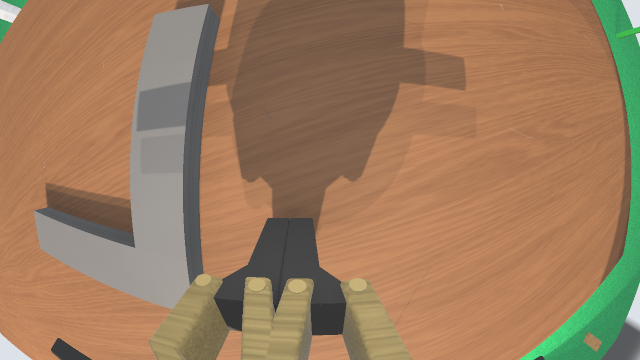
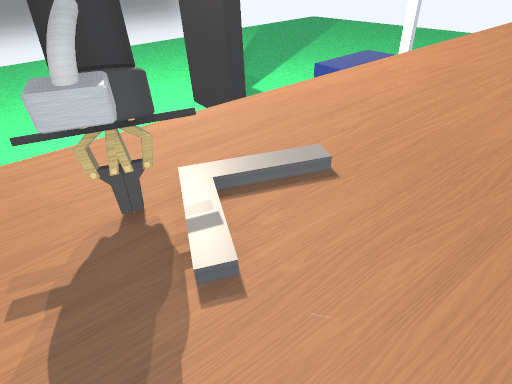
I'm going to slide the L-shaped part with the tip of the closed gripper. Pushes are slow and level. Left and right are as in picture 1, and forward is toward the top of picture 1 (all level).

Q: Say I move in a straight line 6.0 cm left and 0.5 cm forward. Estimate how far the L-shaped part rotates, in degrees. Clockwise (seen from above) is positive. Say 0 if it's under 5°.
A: 0
